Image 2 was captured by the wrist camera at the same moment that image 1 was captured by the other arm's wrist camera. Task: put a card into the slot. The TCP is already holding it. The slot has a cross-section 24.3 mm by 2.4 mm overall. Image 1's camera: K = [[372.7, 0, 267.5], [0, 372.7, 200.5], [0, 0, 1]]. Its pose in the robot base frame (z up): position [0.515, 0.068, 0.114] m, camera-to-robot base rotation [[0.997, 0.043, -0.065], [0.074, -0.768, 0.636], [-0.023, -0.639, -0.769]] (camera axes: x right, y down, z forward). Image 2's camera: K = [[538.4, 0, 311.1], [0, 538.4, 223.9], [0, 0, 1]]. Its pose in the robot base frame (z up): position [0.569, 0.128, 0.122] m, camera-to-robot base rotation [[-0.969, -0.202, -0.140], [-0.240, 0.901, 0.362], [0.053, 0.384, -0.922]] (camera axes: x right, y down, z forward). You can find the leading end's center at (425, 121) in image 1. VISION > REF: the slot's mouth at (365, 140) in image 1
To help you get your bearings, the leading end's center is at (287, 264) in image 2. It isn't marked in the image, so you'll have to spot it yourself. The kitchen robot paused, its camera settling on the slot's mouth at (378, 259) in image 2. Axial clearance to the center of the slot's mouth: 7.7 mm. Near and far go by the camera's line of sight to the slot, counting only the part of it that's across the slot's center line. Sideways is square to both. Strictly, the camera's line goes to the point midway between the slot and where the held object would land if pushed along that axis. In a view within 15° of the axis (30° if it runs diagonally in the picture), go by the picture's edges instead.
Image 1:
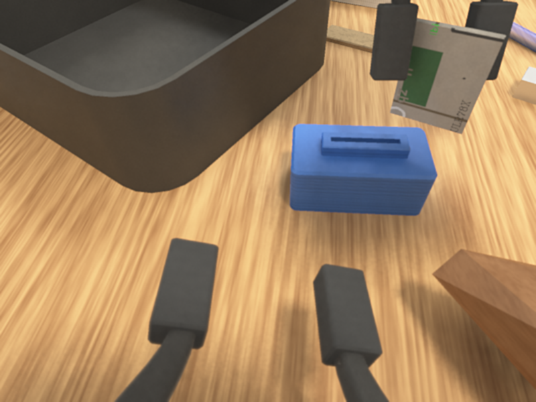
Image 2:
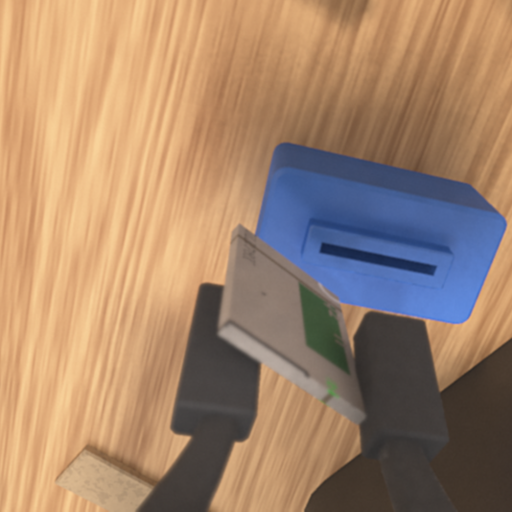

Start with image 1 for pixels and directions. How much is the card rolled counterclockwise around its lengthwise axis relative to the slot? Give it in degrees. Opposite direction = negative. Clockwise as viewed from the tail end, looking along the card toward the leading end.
-28

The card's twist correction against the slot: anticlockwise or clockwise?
The twist correction is anticlockwise.

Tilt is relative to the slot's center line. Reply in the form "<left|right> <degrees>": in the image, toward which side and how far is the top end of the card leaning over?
left 2

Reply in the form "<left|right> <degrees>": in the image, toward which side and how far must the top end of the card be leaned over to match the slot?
right 2

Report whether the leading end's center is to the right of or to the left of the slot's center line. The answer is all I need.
right

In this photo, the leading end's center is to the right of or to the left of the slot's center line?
right

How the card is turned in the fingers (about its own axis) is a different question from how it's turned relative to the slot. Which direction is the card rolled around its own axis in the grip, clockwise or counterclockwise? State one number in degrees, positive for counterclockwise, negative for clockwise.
-28

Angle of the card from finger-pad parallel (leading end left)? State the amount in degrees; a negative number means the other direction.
0

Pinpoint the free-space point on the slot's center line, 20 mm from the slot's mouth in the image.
(376, 91)

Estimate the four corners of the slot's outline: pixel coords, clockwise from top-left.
(330, 136), (400, 139), (401, 143), (330, 141)

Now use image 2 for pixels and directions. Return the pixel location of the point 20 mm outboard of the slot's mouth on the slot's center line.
(399, 312)

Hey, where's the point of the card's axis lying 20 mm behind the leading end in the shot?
(292, 326)

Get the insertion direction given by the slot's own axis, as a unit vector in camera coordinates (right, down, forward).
[-0.05, -0.38, 0.92]

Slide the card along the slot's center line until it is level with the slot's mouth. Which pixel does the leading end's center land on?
(286, 247)

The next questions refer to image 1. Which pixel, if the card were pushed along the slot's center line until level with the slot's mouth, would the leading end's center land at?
(418, 139)
